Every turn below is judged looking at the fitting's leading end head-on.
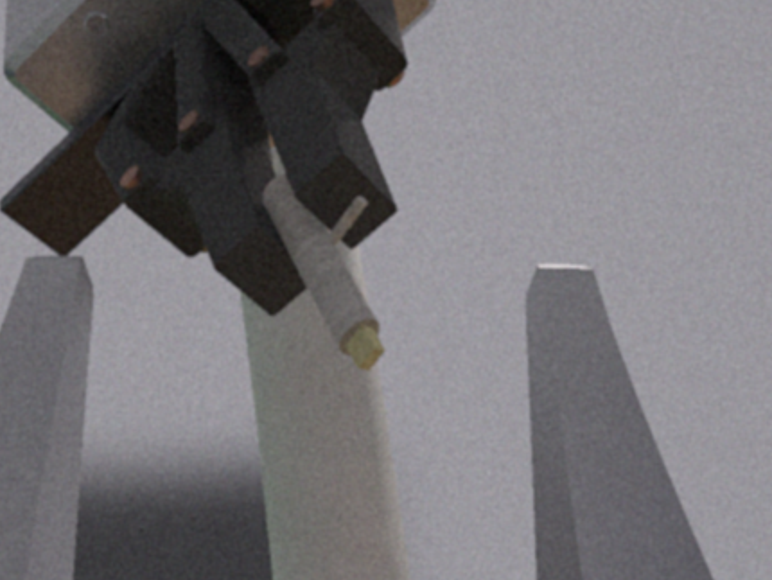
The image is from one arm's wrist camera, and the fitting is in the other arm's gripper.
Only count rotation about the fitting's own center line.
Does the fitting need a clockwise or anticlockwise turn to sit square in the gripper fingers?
clockwise
